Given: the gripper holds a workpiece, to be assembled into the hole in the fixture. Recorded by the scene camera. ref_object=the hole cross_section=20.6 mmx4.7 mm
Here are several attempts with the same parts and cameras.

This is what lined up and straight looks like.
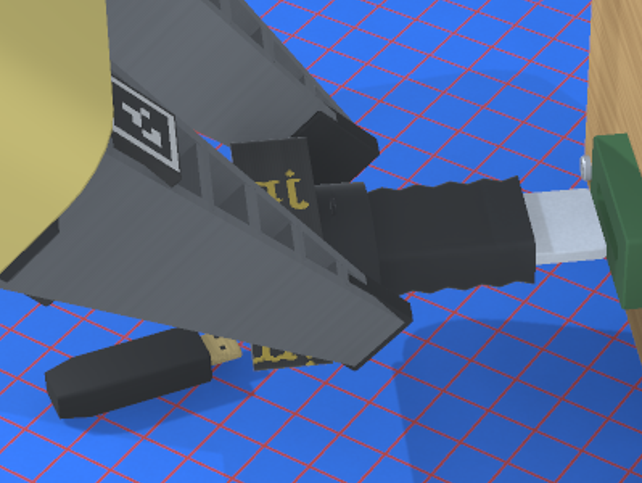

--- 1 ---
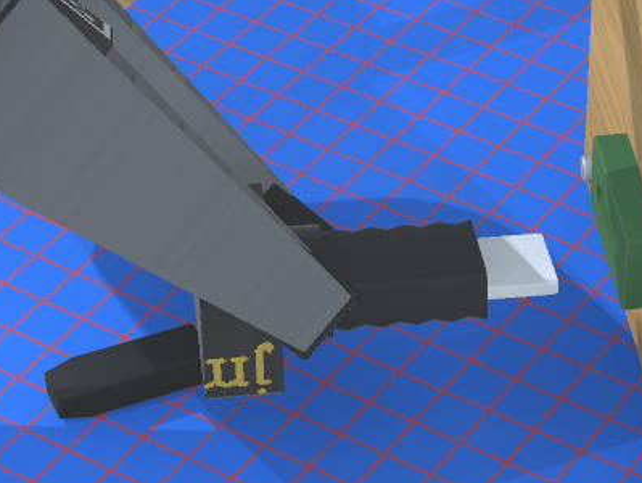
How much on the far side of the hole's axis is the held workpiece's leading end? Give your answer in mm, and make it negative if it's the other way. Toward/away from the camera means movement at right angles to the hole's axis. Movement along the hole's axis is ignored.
5

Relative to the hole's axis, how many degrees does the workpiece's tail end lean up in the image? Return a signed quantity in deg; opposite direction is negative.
1
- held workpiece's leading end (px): (549, 263)
